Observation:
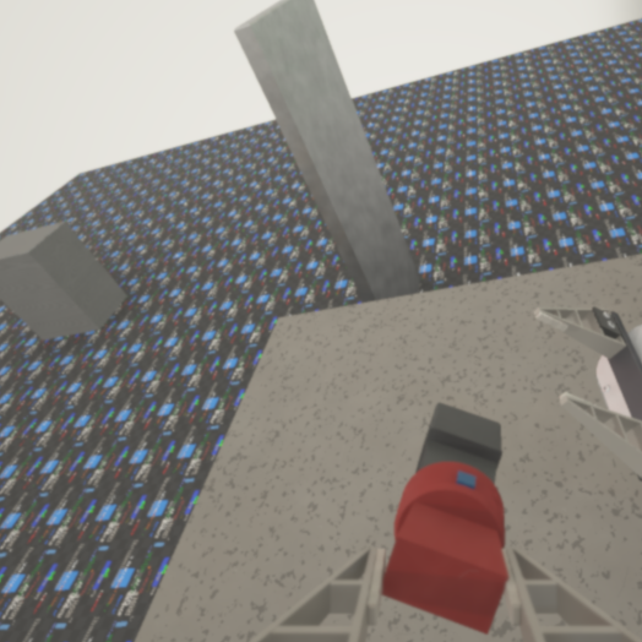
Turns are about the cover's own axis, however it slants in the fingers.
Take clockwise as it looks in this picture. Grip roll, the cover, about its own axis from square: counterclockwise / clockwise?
Clockwise
